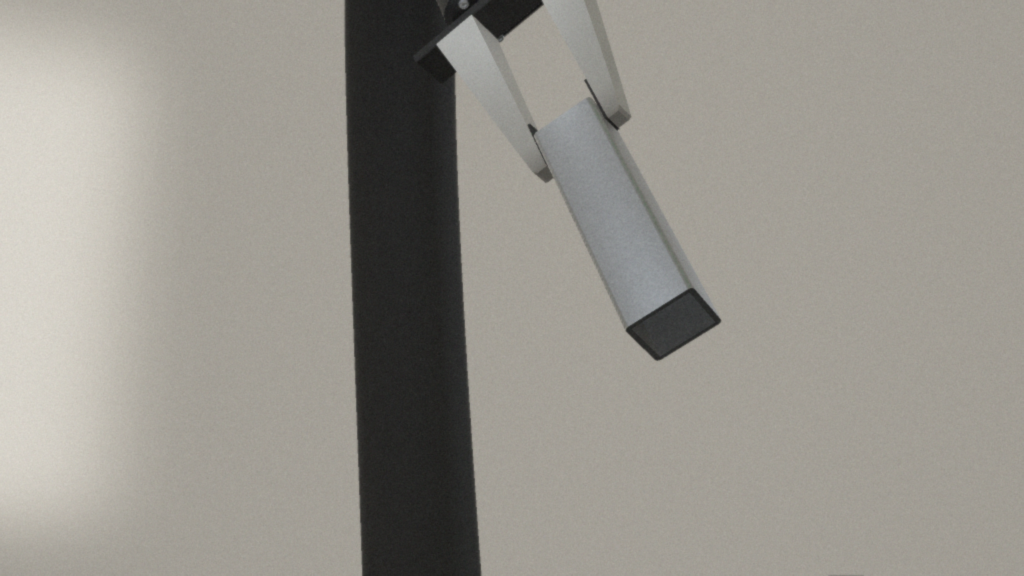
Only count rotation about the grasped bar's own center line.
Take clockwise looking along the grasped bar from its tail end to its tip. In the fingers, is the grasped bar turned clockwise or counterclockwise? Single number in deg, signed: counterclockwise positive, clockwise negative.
5

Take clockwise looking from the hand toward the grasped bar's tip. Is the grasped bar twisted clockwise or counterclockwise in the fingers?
counterclockwise

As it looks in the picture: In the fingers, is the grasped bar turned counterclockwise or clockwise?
clockwise

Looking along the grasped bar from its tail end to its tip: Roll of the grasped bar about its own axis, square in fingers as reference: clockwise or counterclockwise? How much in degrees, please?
5 degrees counterclockwise
